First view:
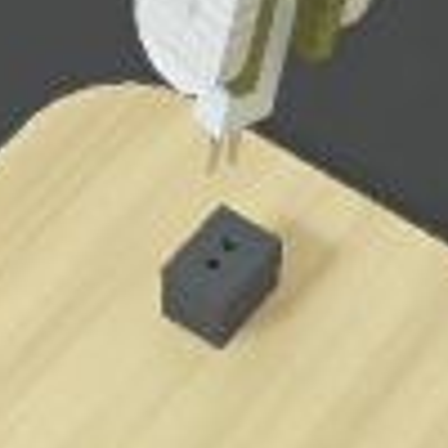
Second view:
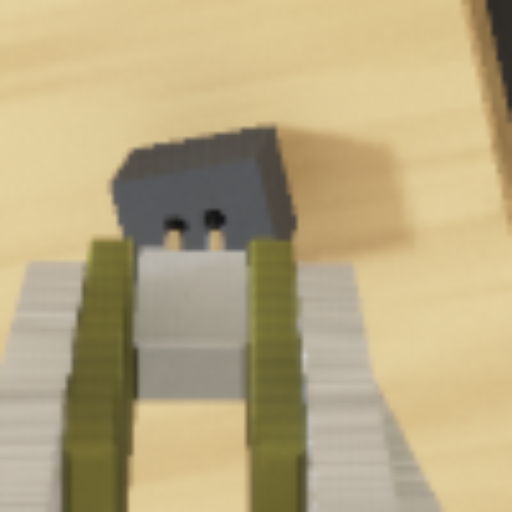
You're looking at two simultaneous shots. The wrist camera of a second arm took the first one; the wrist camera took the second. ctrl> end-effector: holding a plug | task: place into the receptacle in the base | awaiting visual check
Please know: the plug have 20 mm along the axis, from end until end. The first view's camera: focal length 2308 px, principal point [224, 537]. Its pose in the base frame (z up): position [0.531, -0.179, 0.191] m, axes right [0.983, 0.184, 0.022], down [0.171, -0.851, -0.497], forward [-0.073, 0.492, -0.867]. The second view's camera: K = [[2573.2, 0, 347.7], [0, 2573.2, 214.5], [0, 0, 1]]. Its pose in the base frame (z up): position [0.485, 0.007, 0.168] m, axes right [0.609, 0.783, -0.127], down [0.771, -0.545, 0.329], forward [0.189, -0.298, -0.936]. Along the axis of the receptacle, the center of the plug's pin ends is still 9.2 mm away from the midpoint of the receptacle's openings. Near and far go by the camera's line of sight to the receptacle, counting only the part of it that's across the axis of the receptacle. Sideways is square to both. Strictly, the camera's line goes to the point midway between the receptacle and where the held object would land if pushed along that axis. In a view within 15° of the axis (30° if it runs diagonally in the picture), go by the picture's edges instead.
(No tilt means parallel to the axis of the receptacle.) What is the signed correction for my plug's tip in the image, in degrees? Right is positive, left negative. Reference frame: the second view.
9°
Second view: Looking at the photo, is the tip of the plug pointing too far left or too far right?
It's pointing too far left.
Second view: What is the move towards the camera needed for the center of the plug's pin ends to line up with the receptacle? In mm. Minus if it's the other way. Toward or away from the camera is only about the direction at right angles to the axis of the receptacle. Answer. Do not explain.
-2.9
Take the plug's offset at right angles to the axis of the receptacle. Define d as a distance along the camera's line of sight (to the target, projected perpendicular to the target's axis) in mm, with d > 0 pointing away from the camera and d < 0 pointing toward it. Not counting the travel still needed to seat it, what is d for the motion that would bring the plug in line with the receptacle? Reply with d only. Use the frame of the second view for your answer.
2.9
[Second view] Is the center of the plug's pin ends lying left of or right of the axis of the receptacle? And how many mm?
right, 0.4 mm
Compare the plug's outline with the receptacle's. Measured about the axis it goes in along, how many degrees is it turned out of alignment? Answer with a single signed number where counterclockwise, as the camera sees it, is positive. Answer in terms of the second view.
-14 degrees
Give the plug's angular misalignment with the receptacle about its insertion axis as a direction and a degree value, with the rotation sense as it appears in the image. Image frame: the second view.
clockwise 14 deg
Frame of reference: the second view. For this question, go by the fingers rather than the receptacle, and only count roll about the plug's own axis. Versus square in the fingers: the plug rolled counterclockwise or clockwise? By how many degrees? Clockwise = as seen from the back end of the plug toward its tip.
0°
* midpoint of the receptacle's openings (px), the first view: [221, 253]
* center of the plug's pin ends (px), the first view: [220, 166]
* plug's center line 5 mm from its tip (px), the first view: [229, 126]
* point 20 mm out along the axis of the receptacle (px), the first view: [226, 113]
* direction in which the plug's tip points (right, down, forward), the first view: [-0.16, 0.58, 0.80]
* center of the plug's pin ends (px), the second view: [194, 238]
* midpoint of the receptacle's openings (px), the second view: [195, 223]
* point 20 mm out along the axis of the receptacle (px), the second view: [130, 342]
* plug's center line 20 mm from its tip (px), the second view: [190, 371]
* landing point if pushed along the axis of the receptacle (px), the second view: [221, 189]
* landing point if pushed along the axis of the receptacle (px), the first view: [218, 228]
